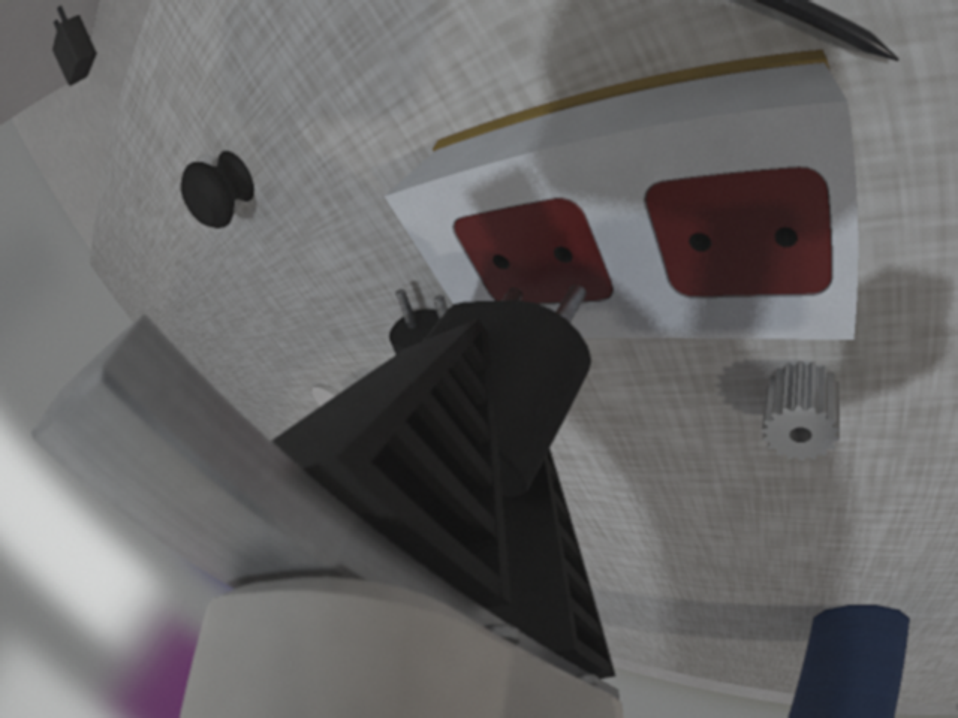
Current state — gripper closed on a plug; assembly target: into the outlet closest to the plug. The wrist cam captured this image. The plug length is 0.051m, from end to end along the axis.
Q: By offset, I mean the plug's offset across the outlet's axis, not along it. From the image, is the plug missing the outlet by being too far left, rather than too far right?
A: No

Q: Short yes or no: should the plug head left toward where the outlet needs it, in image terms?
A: Yes

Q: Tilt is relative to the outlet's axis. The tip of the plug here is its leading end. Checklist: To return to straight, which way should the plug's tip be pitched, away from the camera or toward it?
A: The tip should be pitched 2° away from the camera.

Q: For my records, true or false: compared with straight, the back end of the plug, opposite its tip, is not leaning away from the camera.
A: False

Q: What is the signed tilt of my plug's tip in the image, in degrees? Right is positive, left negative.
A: 3°

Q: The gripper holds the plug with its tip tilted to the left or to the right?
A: The tip is tilted to the right.

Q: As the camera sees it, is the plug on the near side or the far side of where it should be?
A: the far side
